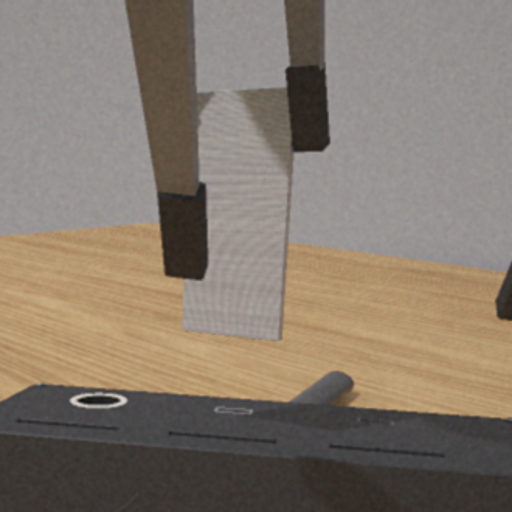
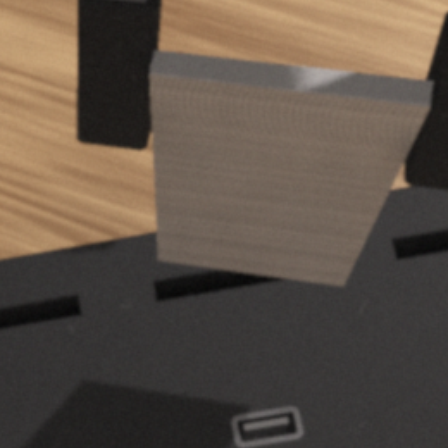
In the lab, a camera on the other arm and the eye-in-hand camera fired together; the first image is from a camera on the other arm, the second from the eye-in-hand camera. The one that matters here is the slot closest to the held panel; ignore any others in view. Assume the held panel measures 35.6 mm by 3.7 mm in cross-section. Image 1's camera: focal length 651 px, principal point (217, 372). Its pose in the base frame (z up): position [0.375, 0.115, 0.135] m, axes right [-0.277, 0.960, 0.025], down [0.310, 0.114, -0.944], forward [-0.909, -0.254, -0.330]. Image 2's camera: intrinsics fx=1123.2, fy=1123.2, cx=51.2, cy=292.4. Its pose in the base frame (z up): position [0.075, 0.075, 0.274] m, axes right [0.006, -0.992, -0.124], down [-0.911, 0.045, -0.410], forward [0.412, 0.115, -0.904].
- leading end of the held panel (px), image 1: (230, 335)
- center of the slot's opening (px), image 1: (222, 436)
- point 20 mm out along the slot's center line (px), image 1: (225, 378)
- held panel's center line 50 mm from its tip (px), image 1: (238, 181)
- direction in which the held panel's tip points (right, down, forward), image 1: [-0.04, 0.98, 0.20]
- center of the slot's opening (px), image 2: (235, 277)
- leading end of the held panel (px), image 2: (250, 265)
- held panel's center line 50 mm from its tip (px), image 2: (271, 162)
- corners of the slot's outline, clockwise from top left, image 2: (153, 281), (314, 253), (319, 272), (156, 301)
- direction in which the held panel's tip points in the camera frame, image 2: [0.11, 0.29, 0.95]
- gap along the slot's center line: 33.3 mm
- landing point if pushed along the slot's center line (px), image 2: (241, 311)
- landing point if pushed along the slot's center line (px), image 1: (226, 430)

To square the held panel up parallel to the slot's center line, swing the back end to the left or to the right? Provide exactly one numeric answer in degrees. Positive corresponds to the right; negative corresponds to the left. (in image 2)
0

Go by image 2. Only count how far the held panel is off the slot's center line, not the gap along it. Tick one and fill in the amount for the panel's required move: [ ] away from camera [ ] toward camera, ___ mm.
Away from camera, 7.7 mm

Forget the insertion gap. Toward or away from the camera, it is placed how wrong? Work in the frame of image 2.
Too much toward the camera

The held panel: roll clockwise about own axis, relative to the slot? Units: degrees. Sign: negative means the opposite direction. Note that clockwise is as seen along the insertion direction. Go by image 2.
+19

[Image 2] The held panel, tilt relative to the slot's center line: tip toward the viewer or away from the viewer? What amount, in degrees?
0°

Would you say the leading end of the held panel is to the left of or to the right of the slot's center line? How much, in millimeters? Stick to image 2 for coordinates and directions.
right, 2.6 mm

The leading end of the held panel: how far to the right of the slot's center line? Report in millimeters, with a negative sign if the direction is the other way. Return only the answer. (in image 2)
+2.6

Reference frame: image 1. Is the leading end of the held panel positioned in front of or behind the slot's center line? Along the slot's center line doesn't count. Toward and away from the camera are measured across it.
behind

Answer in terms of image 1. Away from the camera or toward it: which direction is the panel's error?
Away from the camera.
